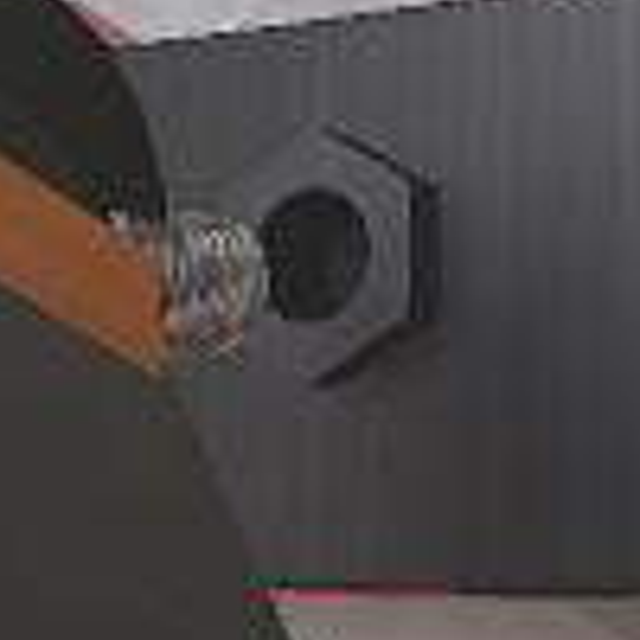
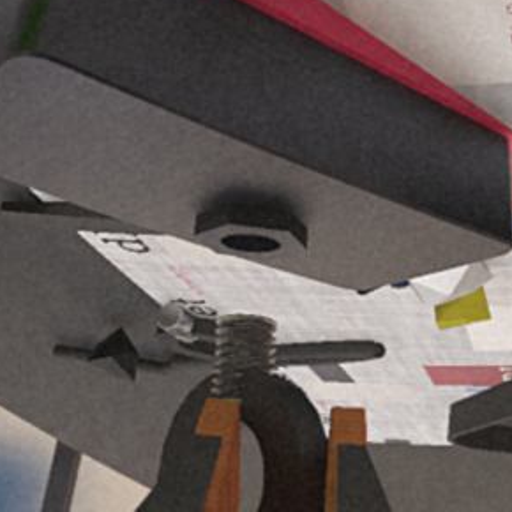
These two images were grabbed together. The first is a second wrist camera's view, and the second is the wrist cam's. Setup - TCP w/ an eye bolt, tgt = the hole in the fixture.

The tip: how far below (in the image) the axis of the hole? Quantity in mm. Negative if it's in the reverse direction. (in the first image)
3.2
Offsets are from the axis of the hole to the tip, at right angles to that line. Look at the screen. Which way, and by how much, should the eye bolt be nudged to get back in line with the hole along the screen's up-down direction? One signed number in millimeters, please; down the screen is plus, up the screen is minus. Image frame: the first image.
-3.2 mm
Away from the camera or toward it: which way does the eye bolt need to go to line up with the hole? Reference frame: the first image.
away
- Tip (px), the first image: [212, 286]
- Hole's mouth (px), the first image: [310, 255]
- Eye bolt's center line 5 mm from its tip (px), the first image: [165, 281]
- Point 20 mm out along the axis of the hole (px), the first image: [138, 227]
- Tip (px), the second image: [247, 320]
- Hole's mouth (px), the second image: [250, 243]
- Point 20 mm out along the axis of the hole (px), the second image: [241, 358]
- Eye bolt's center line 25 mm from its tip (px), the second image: [238, 474]
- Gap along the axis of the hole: 14.5 mm
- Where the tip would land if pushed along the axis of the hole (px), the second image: [253, 236]
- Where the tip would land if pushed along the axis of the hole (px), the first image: [333, 301]
